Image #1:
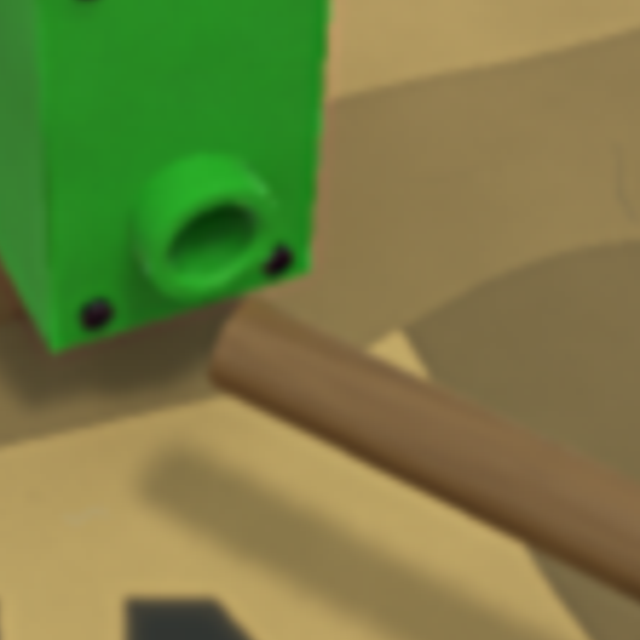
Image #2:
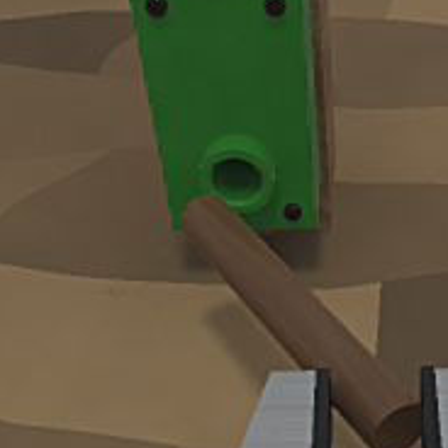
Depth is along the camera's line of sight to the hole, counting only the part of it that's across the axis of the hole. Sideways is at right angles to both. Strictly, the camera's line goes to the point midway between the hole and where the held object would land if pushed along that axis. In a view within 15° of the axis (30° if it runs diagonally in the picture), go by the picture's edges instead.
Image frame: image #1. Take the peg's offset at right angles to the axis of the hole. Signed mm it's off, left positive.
3.9 mm
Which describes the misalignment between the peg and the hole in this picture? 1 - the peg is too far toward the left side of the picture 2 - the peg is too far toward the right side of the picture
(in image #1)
1
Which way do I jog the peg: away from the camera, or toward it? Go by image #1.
away
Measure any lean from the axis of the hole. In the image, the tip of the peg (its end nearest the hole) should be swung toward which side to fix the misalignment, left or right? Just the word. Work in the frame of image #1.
right
